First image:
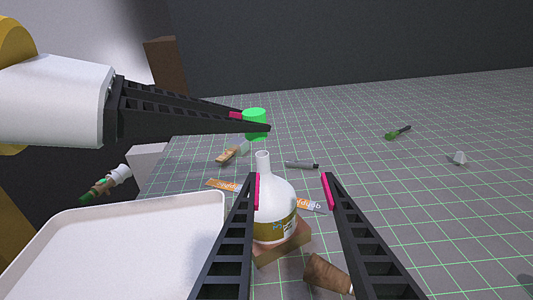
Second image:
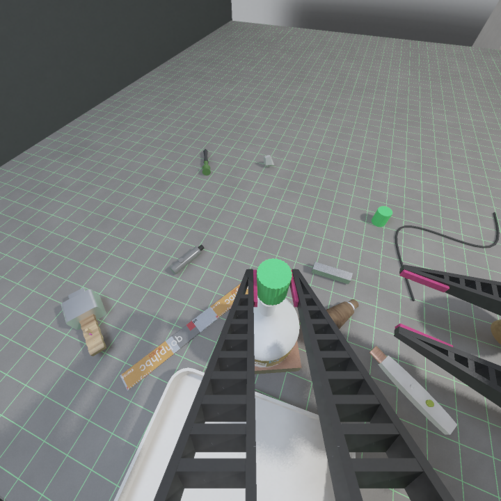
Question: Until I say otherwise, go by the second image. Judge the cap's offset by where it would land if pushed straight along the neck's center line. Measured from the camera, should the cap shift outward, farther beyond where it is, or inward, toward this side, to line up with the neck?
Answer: Outward
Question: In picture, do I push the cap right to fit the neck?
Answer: No
